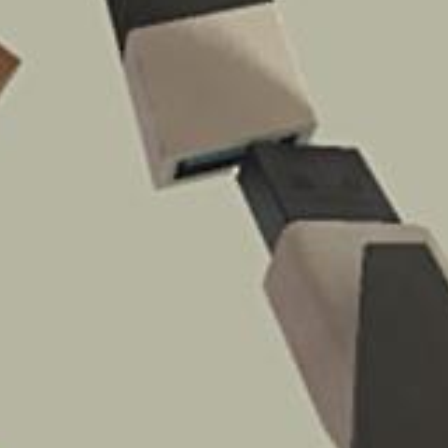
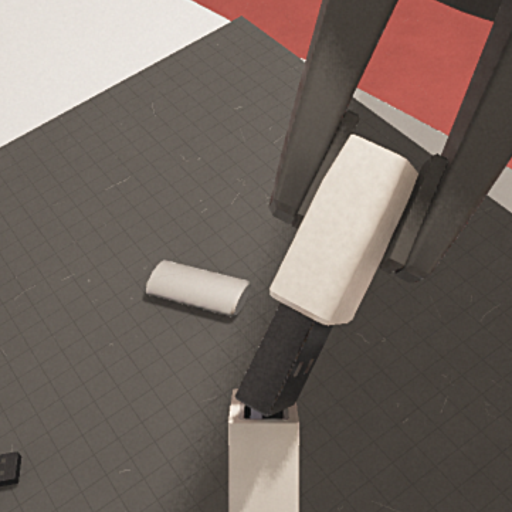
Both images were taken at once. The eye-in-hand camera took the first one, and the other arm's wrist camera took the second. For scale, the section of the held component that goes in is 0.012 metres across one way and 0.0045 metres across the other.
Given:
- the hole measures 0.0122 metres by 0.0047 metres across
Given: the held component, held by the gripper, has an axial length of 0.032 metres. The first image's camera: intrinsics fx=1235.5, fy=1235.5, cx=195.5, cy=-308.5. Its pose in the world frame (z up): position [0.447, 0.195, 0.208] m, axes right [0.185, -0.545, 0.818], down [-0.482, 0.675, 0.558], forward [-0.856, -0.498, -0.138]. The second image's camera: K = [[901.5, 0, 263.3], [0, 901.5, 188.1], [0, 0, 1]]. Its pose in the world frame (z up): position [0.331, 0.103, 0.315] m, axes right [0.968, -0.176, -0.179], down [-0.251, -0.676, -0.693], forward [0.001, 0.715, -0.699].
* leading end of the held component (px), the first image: [296, 161]
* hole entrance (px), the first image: [236, 156]
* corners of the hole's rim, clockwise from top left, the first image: [177, 160], [299, 132], [290, 153], [172, 181]
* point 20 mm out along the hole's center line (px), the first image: [304, 381]
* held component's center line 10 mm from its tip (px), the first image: [337, 238]
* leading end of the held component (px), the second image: [265, 402]
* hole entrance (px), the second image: [263, 404]
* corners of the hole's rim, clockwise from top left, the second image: [245, 392], [282, 392], [284, 419], [243, 419]
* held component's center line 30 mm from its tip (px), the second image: [379, 169]
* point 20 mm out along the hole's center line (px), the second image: [263, 241]
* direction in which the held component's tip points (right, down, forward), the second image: [-0.44, 0.90, 0.01]
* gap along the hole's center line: 1.8 mm
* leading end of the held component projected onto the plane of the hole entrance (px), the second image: [265, 417]
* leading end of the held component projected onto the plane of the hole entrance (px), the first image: [290, 143]
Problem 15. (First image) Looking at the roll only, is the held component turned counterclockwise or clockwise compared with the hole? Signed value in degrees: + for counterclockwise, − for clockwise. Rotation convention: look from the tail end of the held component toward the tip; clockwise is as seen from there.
-18.1
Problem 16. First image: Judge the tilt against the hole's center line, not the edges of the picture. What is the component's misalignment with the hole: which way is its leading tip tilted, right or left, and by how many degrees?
Left, 6.5 degrees
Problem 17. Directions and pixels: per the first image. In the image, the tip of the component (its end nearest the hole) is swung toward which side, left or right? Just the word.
left
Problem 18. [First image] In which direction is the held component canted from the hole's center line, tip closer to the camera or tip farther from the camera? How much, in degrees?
farther, 25.3 degrees
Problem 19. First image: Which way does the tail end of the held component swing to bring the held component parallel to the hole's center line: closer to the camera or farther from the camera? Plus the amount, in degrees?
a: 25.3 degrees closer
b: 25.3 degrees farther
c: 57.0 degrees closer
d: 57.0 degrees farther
b
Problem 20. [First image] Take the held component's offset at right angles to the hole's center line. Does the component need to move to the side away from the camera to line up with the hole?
No
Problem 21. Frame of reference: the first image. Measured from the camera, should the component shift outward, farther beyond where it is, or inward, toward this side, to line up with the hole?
Inward
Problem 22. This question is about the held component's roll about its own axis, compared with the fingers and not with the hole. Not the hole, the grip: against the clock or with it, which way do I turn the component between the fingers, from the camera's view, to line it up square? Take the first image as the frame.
against
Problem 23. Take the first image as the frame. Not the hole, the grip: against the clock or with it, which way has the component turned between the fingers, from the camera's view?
with
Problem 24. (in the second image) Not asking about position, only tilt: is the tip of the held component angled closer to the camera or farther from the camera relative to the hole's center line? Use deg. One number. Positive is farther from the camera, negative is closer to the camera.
-0.9
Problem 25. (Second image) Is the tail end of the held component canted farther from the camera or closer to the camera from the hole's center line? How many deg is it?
farther, 0.9 degrees
